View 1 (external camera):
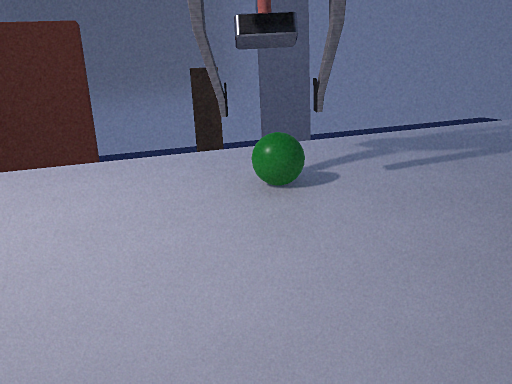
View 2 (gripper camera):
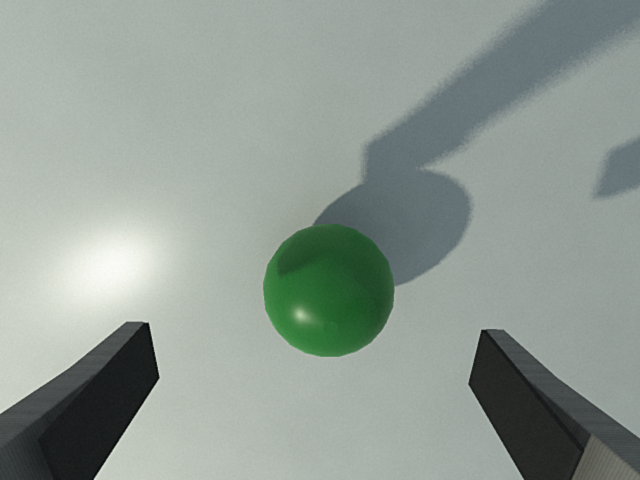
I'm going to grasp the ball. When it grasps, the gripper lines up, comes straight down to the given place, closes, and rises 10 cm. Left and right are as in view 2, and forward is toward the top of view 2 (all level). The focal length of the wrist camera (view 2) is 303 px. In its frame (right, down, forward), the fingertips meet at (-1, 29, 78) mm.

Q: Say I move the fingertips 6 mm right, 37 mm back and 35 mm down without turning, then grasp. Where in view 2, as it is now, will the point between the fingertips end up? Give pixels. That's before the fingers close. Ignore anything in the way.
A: (332, 369)

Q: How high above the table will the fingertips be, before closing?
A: 33 mm

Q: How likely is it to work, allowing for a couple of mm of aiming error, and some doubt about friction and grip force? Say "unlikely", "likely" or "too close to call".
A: unlikely

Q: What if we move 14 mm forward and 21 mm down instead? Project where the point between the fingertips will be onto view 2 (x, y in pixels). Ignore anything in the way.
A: (315, 269)

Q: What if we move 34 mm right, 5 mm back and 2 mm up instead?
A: (449, 375)

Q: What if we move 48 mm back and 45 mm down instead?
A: (317, 370)

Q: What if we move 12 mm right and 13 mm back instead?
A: (360, 393)

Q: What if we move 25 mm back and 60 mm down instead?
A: (317, 308)

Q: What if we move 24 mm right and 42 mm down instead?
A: (377, 278)

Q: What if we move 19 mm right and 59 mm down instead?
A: (360, 261)
